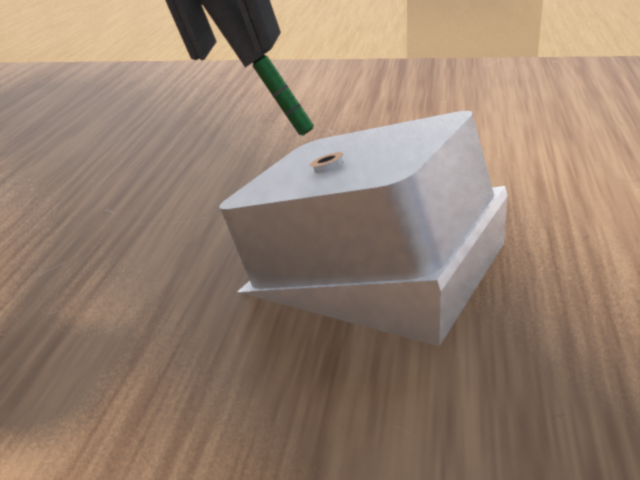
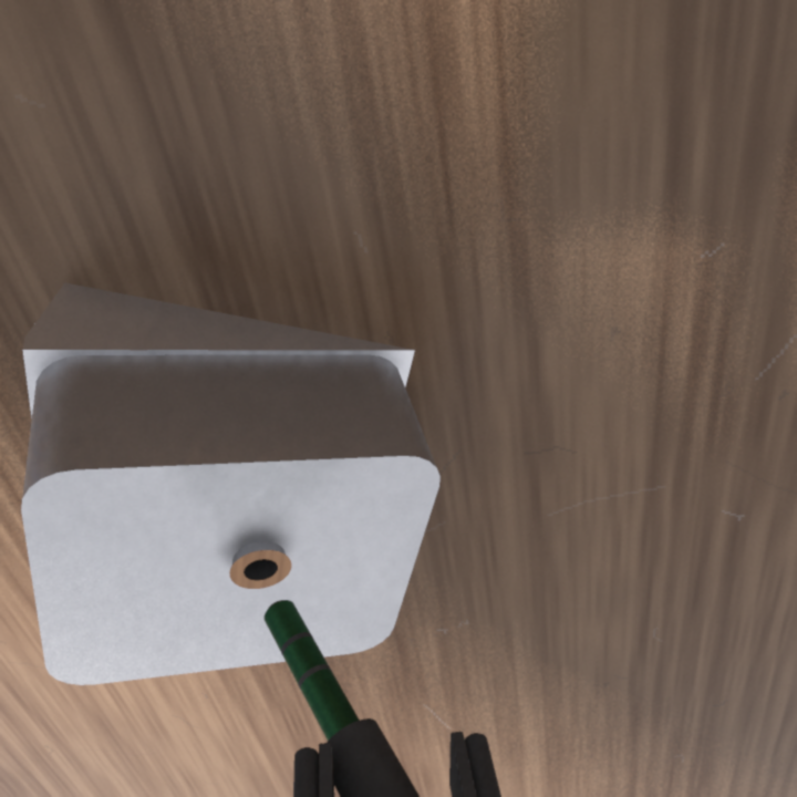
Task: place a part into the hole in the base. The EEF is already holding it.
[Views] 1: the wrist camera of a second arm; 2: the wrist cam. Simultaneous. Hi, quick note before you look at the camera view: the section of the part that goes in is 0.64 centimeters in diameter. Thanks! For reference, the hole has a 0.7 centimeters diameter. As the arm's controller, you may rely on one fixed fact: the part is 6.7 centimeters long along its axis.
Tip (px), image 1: [308, 132]
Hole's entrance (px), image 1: [326, 159]
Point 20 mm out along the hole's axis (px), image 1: [307, 106]
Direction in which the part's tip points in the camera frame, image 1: [0.56, 0.80, 0.22]
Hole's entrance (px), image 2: [260, 569]
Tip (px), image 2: [277, 608]
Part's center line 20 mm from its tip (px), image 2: [323, 692]
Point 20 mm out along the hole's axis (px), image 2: [274, 655]
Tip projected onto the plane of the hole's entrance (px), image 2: [269, 559]
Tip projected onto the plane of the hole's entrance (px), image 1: [318, 163]
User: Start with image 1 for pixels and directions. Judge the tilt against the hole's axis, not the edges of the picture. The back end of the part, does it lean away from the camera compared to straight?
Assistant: Yes
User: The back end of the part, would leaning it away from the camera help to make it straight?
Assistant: No
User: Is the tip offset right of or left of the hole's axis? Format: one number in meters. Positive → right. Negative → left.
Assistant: -0.0029
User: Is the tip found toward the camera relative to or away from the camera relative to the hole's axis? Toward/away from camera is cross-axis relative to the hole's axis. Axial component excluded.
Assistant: Toward
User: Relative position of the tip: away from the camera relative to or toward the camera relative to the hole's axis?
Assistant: Toward
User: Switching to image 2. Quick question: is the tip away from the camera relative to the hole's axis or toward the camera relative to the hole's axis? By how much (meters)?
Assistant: Toward, 0.0028 m
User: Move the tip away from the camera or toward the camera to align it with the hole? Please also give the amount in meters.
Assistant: Away, 0.0028 m
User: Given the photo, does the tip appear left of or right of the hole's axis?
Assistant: Right
